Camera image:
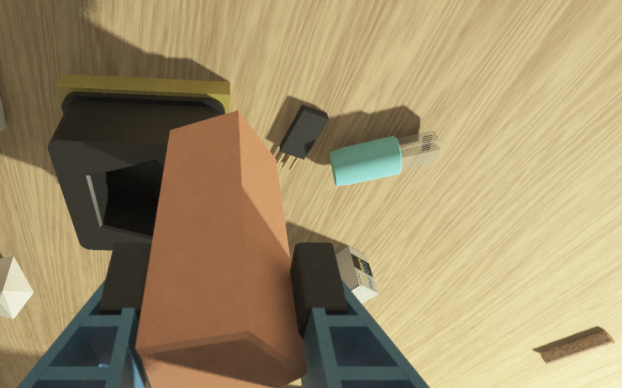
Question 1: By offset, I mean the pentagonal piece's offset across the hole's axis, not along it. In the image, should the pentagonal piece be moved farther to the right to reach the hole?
No

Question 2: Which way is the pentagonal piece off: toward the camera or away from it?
Toward the camera, 26 mm.

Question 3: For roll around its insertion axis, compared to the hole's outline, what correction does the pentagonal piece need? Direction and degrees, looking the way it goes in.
Clockwise 3°

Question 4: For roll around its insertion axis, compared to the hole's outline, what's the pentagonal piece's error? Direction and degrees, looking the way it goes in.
Counterclockwise 3°

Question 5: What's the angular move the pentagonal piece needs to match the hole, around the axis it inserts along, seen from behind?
3 degrees clockwise
